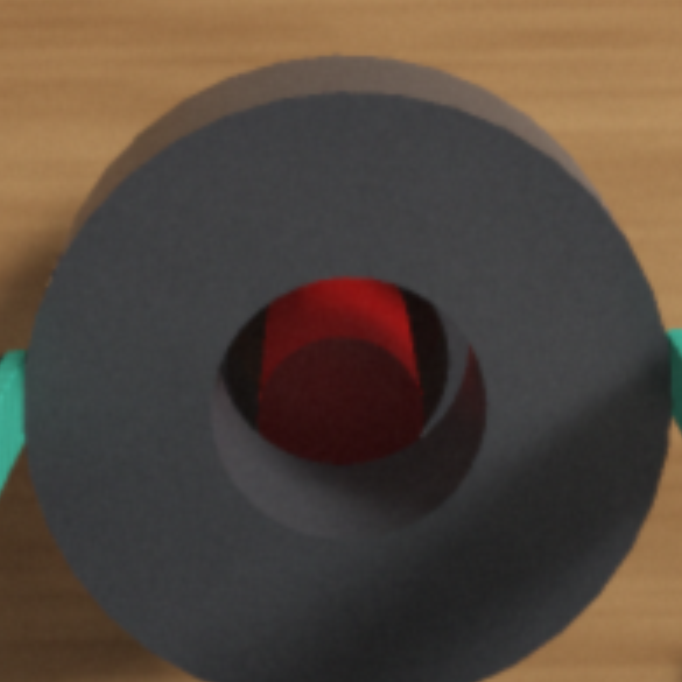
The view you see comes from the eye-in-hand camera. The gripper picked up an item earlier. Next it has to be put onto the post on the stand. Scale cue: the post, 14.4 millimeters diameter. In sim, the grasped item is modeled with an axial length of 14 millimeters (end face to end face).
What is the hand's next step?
Swing the item's back end 4 degrees nearer to the camera, pivoting on its leading end. Shift the item 7.4 mm further from the camera. Then slide it straight on.
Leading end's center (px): (343, 345)
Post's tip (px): (340, 418)
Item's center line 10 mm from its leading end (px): (347, 390)
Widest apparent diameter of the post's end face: 166 px
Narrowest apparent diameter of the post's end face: 161 px
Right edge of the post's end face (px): (423, 414)
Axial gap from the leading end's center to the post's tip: 3.5 mm
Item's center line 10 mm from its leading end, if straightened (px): (344, 381)
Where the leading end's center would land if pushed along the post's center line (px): (342, 333)
